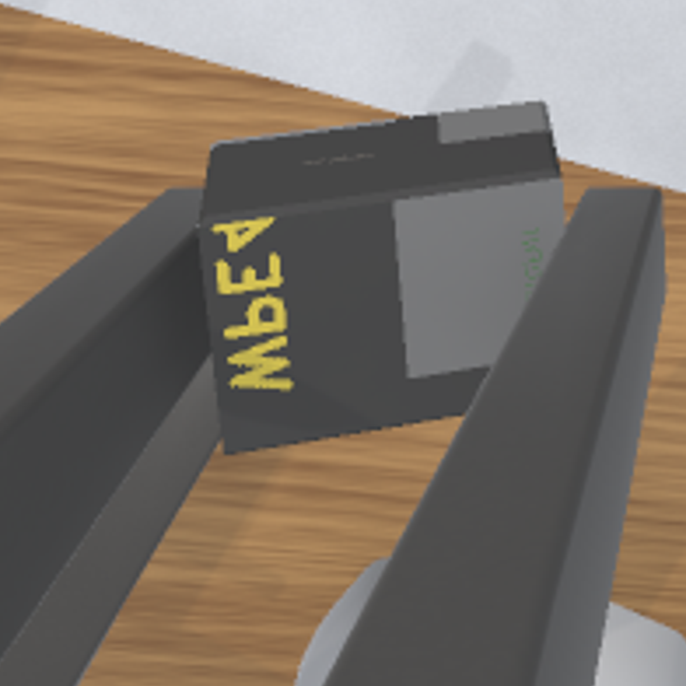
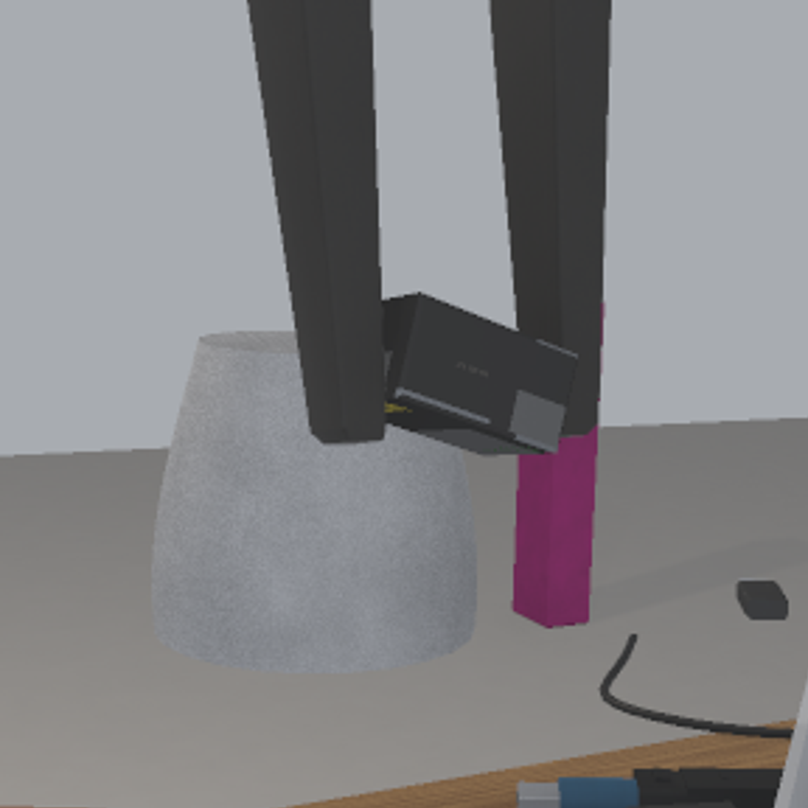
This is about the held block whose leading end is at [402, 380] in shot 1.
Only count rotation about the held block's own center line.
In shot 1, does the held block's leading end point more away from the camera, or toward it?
Away

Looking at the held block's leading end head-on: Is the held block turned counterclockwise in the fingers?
No

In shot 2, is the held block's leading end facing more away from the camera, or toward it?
Toward
